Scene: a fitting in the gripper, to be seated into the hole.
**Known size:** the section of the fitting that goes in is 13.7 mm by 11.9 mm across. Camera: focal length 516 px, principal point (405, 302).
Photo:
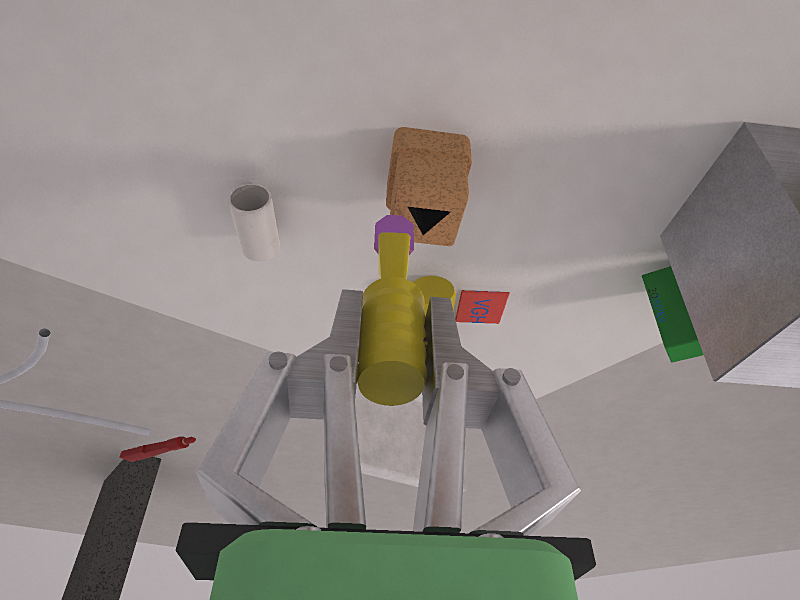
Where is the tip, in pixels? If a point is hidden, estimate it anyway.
(394, 218)

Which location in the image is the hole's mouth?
(427, 218)

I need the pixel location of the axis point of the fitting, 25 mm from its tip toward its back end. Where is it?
(393, 265)

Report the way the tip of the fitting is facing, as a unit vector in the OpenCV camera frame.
[0.00, -0.75, 0.66]

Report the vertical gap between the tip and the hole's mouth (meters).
0.0038

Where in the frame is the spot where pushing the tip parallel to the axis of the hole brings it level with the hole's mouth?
(394, 211)

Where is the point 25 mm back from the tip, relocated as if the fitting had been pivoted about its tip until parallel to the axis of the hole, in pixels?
(392, 270)

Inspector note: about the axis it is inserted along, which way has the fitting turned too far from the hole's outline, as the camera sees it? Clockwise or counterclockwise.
counterclockwise

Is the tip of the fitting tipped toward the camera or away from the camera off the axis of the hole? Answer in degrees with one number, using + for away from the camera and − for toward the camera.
5

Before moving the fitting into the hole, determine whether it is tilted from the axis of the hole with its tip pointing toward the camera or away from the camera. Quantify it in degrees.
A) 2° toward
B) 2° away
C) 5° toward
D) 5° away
D

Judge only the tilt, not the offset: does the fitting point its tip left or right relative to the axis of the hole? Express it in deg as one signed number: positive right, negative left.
-1

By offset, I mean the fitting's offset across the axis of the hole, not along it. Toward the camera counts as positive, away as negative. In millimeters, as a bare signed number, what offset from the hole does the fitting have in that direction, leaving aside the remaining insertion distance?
3.2

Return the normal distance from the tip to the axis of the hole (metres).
0.0128
